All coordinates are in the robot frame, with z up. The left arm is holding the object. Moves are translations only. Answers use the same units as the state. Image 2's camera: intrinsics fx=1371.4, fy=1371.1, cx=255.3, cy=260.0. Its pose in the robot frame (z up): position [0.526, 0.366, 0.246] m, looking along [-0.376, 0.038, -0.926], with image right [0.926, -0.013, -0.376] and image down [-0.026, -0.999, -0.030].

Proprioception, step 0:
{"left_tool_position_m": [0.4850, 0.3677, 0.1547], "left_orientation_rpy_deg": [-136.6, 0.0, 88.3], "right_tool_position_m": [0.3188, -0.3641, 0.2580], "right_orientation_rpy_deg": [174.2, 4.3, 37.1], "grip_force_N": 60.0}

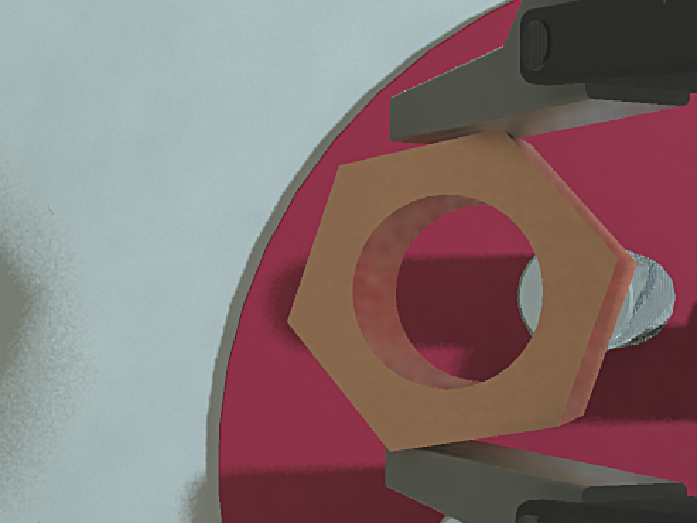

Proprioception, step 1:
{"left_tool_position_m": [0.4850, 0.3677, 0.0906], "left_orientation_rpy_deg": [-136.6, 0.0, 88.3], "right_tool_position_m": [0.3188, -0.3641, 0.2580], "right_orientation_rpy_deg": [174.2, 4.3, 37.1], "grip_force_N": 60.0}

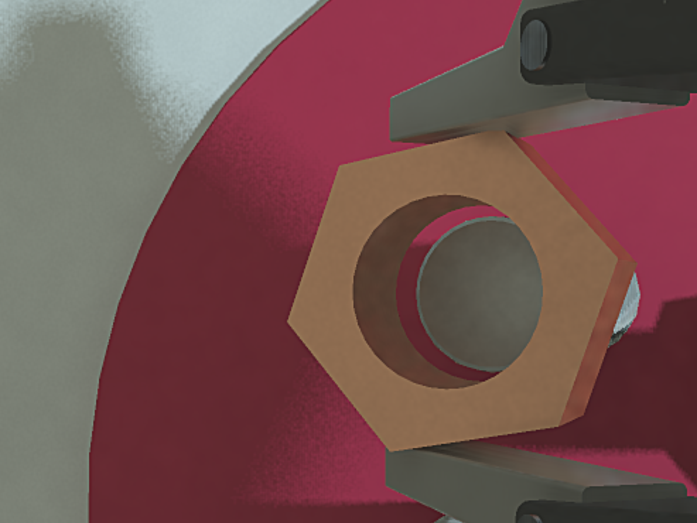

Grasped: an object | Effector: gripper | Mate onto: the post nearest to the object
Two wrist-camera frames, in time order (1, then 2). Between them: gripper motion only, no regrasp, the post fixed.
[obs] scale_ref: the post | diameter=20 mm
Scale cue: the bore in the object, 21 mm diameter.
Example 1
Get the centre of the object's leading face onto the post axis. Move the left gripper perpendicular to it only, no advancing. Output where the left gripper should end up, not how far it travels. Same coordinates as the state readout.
[0.4848, 0.3677, 0.0906]
